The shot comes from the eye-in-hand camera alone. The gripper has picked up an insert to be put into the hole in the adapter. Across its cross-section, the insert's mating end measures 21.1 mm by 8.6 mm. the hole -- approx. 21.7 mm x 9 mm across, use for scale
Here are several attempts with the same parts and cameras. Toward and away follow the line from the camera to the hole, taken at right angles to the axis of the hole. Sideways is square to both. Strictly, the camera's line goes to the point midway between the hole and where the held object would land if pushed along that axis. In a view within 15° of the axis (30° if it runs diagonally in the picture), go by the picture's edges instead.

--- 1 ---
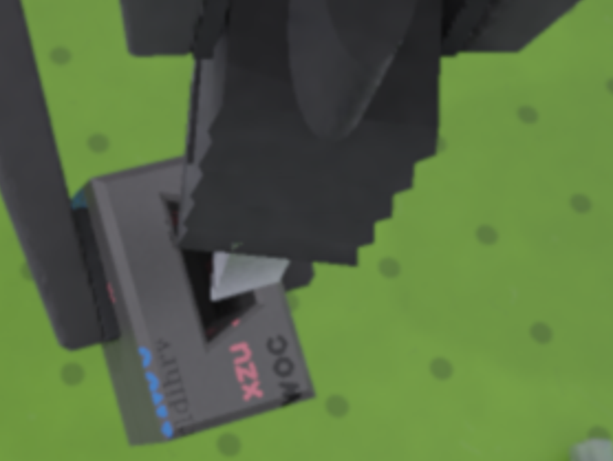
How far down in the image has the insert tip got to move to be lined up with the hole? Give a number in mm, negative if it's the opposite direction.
2.0

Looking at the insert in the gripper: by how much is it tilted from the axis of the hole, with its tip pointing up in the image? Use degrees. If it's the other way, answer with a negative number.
-11

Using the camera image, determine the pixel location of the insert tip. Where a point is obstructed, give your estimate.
[248, 229]

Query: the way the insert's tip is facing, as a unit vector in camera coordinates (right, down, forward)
[-0.03, 0.36, 0.93]

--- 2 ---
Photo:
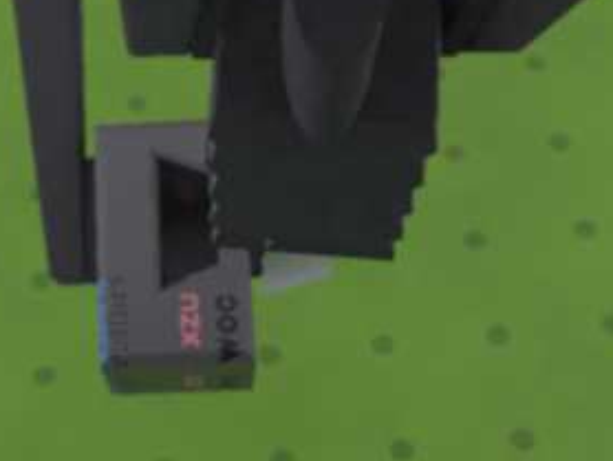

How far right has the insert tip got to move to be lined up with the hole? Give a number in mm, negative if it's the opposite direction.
-15.9

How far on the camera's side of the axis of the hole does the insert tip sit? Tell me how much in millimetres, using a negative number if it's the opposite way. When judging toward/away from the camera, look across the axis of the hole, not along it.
8.9

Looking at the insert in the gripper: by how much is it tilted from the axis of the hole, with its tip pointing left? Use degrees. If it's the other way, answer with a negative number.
0

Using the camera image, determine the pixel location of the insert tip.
[298, 223]

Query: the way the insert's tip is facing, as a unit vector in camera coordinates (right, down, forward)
[0.08, 0.35, 0.93]

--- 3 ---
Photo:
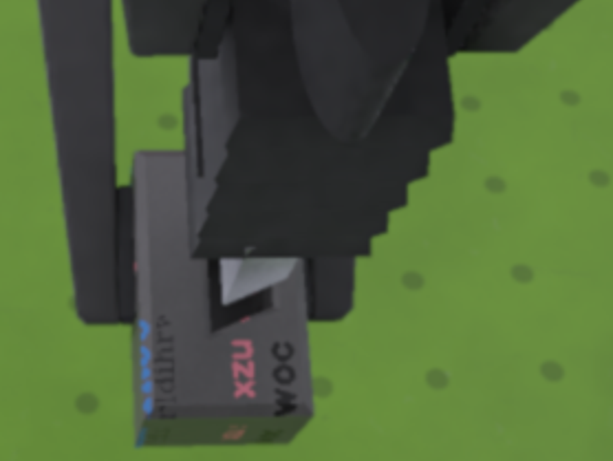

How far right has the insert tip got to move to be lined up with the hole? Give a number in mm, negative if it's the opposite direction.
0.0

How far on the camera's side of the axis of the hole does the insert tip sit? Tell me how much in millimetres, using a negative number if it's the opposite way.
0.0

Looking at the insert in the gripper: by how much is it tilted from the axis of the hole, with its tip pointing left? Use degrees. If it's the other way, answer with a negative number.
0

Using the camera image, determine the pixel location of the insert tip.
[250, 229]

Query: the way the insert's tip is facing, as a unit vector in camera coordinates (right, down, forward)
[-0.03, 0.36, 0.93]
